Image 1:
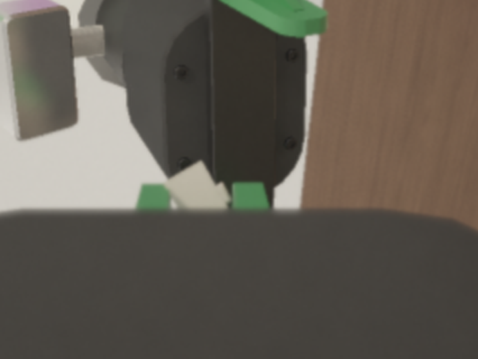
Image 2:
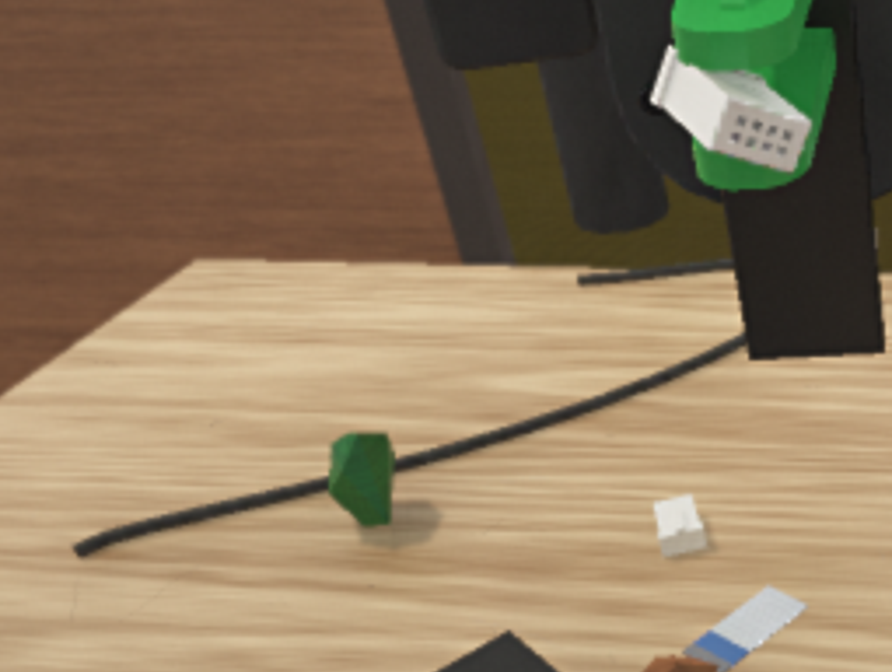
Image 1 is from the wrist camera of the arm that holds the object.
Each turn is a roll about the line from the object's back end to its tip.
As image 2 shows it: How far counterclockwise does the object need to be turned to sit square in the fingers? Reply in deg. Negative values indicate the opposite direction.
30

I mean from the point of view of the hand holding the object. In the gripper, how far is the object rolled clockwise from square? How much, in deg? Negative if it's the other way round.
-30

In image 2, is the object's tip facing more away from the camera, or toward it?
Toward
